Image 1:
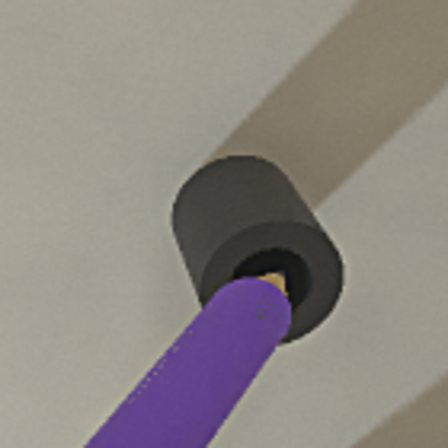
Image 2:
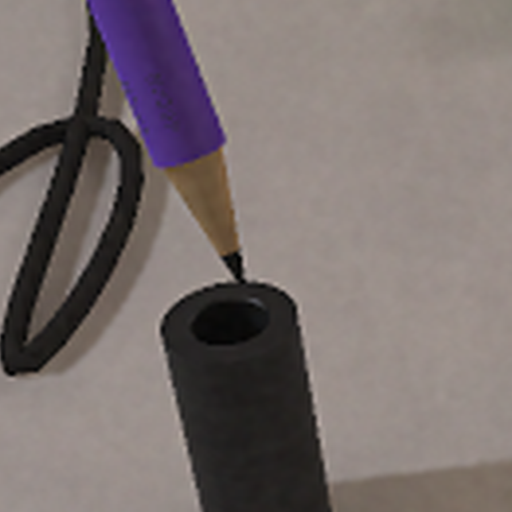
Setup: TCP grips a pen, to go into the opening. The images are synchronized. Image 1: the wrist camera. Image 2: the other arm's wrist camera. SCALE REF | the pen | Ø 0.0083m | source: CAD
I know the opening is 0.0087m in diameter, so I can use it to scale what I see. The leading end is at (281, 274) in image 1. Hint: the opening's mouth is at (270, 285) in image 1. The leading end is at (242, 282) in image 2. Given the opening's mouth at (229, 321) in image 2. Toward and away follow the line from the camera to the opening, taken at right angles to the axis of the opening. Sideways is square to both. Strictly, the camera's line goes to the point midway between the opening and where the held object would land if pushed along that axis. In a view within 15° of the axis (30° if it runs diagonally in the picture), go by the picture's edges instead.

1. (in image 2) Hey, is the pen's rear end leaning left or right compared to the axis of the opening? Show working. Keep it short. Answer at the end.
Leading end at (242, 282)
20 mm back along its center line: (176, 116)
If it were straight, that would be at (212, 128)
The difference has a component of 33.2 px left
At about 9.49 px/mm, that's 33.2 / 9.49 = 3.5 mm
Its rear end leans asin(3.5 / 20) = 10° that way, so its leading end points right
Final answer: left
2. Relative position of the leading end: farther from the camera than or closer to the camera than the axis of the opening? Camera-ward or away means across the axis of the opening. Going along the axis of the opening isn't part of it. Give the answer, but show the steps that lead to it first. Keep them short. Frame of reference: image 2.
Image 2: leading end at (242, 282), opening at (229, 321)
Image 1: leading end at (281, 274), opening at (270, 285)
Let g be the gap along the axis, d the offset away from image 2's camera, and s the offset to the right in image 2
s ≈ 2.2 mm
In image 2 it looks 3.9 mm out along the axis: 0.81 g + 0.58 d = 3.9
In image 1 it looks -0.6 mm out along the axis: 0.35 g - 0.83 d - 0.42 s = -0.6
Solving: g = 3.9 mm, d = 1.3 mm
Final answer: farther
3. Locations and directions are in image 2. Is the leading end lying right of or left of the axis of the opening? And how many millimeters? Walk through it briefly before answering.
Leading end at (242, 282), opening at (229, 321)
Gap along the axis ≈ 4.0 mm
Pushed straight in, it lands at (247, 311)
Its miss has a component of 19.8 px right
Scale that way ≈ 8.95 px/mm
Offset = 19.8 / 8.95 = 2.2 mm
Final answer: 2.2 mm right
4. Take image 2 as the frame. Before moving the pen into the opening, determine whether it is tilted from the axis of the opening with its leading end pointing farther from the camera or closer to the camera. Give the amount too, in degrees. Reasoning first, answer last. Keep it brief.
If it were straight, the pen would be seen about 56° from end-on
It's seen about 73° from end-on
Its rear end leans 73 - 56 = 17° farther from the camera, so its leading end points closer to the camera
Final answer: 17° closer
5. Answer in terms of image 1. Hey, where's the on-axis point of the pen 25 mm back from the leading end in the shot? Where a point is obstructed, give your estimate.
(228, 342)
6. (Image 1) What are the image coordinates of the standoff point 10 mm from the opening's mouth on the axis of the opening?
(285, 313)
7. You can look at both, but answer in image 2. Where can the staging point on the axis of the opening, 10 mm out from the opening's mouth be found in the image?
(214, 247)
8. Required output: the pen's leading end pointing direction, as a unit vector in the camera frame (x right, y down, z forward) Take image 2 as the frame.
[0.29, 0.85, 0.43]
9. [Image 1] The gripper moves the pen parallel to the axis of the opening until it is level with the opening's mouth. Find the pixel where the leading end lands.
(275, 264)
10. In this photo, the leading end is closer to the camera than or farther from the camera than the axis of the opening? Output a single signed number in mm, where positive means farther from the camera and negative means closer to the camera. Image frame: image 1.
-2.1
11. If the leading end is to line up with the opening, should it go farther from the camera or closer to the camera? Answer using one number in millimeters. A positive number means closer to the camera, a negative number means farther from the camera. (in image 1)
-2.1
